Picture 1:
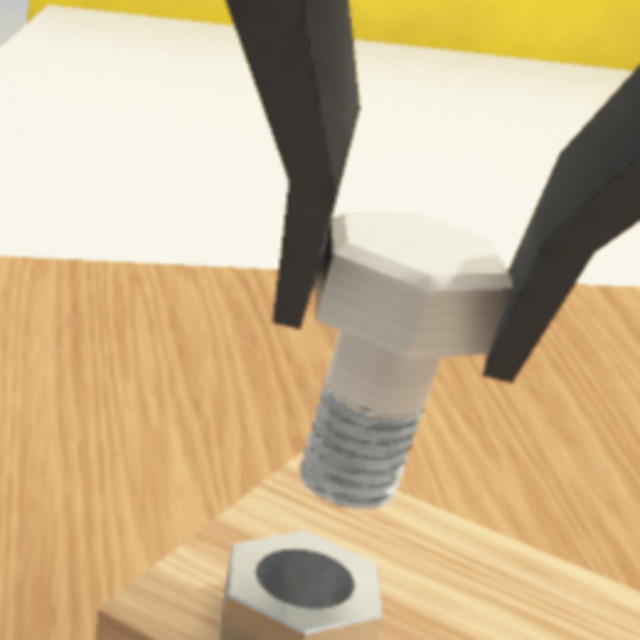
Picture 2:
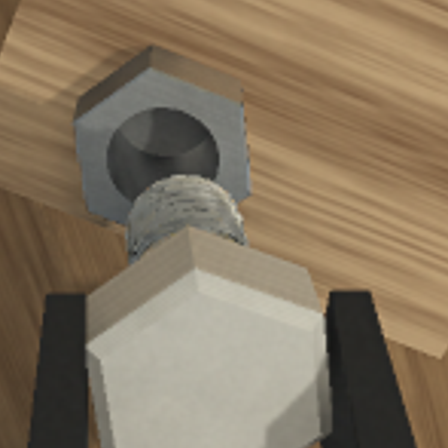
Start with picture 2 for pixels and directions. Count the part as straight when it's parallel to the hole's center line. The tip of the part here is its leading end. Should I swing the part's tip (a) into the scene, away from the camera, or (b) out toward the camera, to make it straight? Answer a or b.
b
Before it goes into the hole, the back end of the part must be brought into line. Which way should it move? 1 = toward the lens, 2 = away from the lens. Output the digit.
2
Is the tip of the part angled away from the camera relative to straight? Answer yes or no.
yes
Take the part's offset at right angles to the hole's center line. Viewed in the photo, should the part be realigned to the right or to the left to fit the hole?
Left
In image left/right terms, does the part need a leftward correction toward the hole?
Yes
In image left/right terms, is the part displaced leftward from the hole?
No
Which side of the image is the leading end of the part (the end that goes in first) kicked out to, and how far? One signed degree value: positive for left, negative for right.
5°
